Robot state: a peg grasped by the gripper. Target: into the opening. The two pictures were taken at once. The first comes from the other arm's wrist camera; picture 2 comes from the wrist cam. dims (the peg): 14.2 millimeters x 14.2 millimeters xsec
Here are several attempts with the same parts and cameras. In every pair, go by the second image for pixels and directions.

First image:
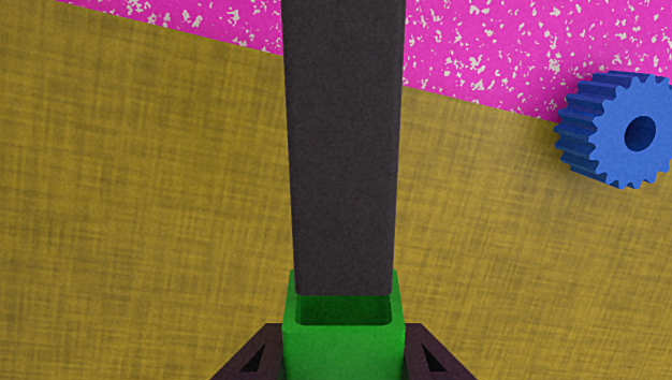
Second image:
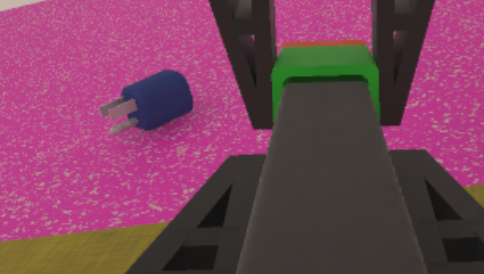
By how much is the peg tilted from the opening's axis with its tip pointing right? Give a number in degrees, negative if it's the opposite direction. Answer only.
0
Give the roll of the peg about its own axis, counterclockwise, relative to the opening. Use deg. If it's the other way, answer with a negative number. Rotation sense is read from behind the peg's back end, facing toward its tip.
0
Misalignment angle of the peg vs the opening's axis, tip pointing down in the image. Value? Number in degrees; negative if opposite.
0
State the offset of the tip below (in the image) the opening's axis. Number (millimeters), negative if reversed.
0
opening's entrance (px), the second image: [326, 118]

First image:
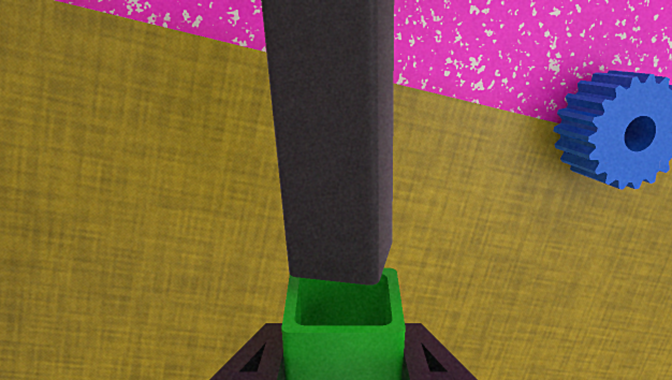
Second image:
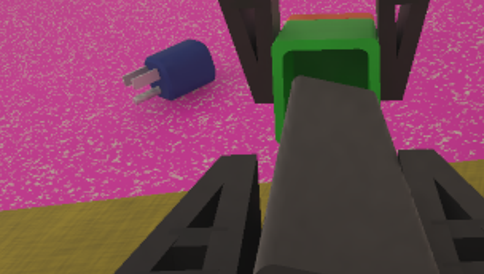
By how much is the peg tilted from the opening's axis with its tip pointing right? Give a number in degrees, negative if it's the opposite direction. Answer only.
-2
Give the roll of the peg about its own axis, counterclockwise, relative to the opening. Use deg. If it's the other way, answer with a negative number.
-14
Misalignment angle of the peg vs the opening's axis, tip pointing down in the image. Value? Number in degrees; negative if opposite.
2
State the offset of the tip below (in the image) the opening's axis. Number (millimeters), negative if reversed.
4
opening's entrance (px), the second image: [326, 92]

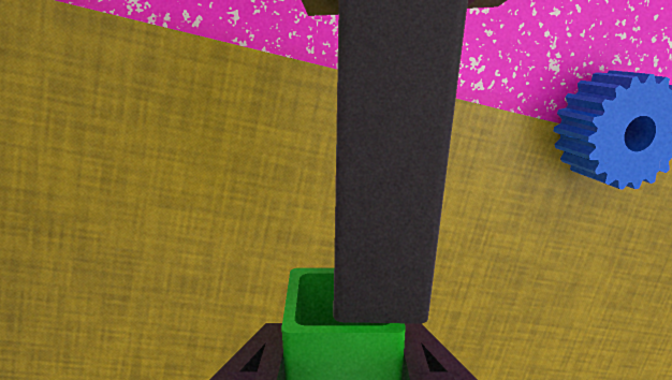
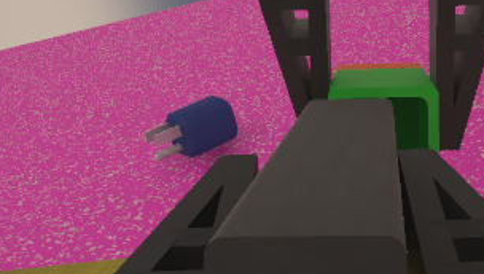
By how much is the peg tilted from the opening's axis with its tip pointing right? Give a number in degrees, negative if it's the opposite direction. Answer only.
1
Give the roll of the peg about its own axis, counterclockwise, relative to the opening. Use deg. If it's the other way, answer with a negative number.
0
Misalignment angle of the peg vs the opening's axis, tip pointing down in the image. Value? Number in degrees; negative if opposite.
2
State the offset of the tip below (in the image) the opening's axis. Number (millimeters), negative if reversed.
0
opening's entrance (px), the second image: [384, 141]

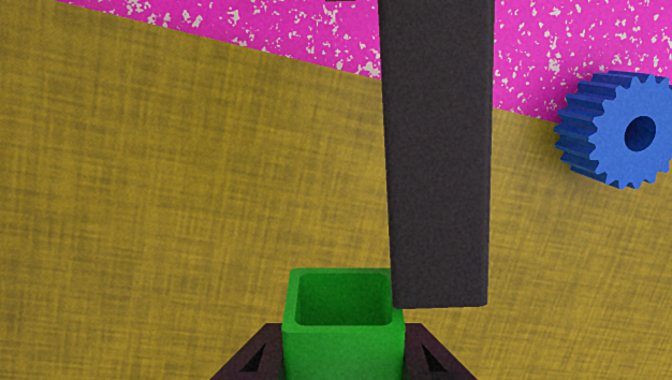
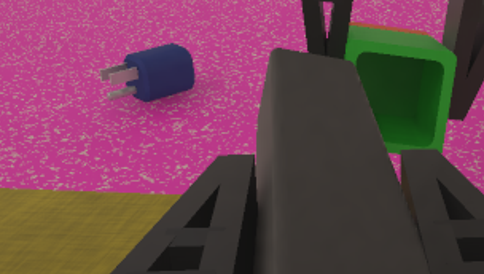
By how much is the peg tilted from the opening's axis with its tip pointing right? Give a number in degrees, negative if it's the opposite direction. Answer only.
-3
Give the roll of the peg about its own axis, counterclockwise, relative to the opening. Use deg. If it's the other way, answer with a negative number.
-4
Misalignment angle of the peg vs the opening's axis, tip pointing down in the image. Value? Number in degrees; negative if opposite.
-7
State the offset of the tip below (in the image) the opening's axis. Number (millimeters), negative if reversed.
-1
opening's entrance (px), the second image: [395, 99]

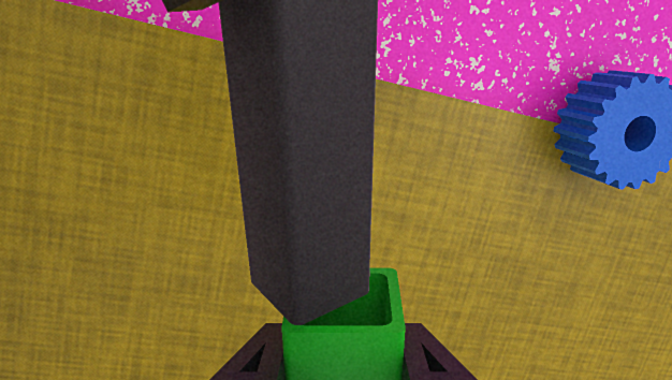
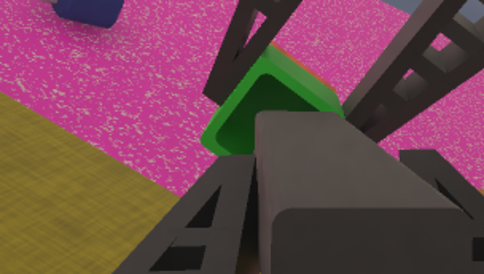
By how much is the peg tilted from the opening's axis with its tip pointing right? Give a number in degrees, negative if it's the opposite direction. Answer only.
-3
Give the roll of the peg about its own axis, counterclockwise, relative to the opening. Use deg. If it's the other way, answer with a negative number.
36
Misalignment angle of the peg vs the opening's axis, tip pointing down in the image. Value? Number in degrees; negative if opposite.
4
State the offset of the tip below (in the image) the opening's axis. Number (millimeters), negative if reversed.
4
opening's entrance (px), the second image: [273, 130]

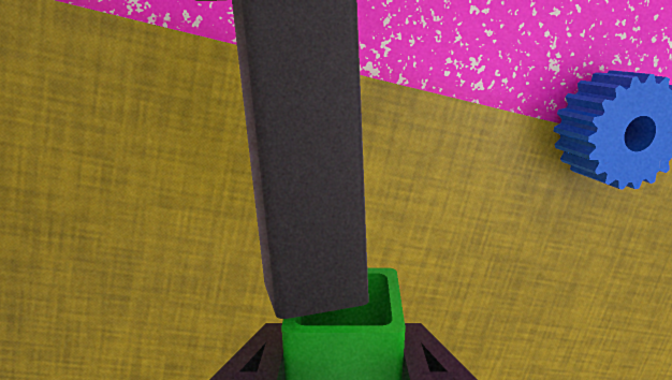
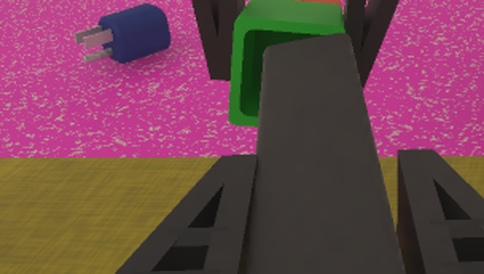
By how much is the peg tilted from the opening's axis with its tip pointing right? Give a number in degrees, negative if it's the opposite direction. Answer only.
-2
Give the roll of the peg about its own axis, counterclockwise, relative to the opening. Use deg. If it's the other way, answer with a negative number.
15
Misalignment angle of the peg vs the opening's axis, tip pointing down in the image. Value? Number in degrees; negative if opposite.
-7
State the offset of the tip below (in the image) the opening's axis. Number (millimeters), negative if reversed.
0
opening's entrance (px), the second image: [286, 76]
